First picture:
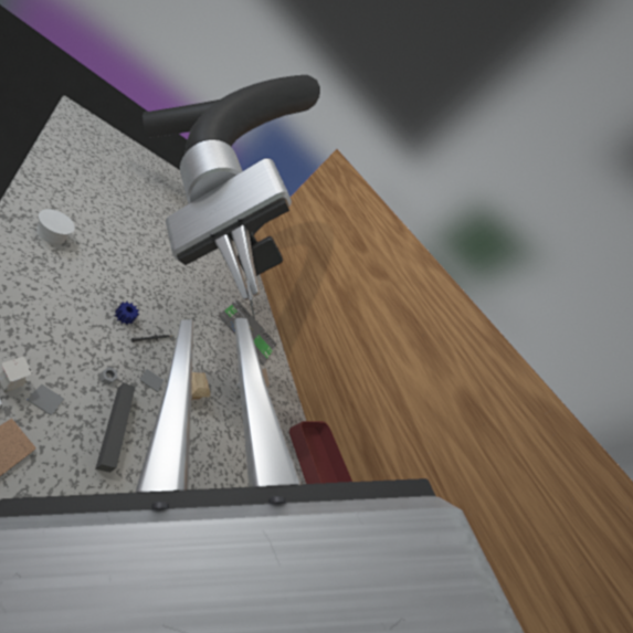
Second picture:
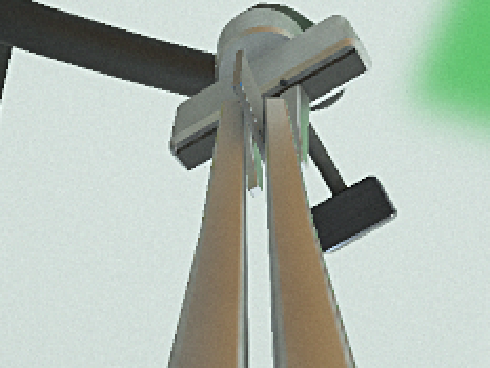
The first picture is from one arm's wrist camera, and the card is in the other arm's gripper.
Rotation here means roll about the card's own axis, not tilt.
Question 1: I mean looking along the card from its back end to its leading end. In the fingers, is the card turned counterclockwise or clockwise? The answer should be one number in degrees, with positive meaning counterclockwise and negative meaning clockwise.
19

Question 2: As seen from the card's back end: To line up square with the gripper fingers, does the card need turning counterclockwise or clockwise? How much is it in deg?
Clockwise, 19 degrees

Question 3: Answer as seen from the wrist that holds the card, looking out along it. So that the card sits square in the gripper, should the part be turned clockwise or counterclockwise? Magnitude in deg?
Clockwise, 19 degrees

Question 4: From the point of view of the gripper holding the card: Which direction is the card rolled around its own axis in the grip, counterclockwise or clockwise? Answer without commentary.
Counterclockwise
